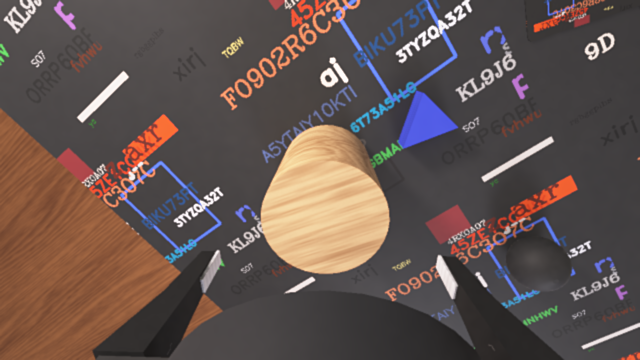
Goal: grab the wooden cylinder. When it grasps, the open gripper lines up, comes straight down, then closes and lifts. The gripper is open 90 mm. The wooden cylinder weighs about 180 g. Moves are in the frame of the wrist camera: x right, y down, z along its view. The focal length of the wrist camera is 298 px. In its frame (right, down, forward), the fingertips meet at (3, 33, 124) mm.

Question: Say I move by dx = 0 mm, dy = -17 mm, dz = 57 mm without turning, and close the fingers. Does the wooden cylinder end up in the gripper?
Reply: Yes
